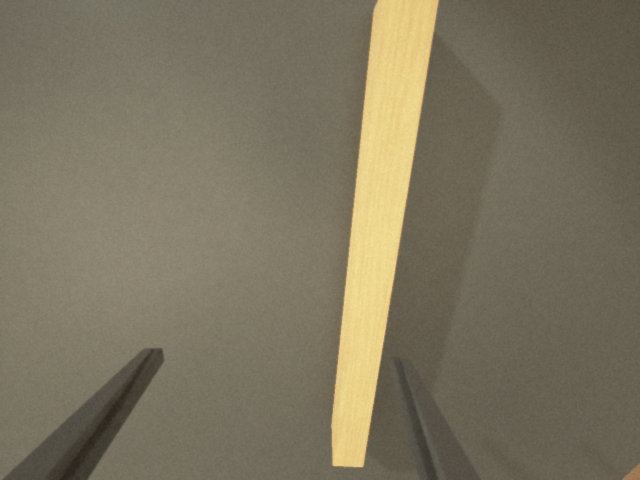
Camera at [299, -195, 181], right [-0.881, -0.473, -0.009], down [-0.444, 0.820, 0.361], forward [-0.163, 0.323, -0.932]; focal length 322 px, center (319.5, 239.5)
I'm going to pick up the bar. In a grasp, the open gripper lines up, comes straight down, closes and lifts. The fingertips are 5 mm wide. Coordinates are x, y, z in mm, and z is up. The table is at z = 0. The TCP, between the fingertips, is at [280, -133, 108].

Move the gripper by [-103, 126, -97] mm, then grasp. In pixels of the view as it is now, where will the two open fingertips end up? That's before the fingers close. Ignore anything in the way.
[303, 437] and [390, 440]

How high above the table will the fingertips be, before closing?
11 mm

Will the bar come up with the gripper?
Yes.

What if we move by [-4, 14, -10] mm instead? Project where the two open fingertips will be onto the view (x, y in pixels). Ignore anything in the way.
[176, 367] and [371, 374]

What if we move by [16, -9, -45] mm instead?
[185, 243] and [346, 249]

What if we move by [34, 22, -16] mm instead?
[65, 328] and [258, 335]

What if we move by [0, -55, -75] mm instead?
[281, 148] and [425, 154]

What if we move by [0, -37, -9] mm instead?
[223, 232] and [458, 242]

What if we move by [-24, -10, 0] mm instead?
[256, 361] and [481, 370]

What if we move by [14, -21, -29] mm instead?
[184, 234] and [374, 241]

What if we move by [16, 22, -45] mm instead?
[160, 301] and [310, 307]
